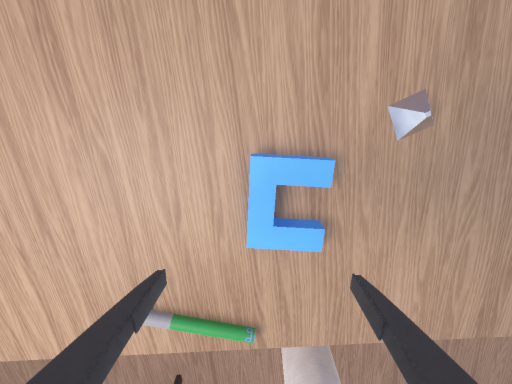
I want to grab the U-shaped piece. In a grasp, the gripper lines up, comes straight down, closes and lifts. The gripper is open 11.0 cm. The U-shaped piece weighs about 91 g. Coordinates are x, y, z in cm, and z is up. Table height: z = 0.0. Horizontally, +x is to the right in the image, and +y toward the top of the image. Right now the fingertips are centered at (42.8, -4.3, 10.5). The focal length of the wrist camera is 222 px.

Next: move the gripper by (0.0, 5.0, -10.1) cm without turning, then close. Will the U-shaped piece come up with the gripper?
No.

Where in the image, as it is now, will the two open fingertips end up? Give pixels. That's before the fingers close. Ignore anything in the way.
(202, 166) and (316, 168)

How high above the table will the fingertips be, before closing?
0.4 cm
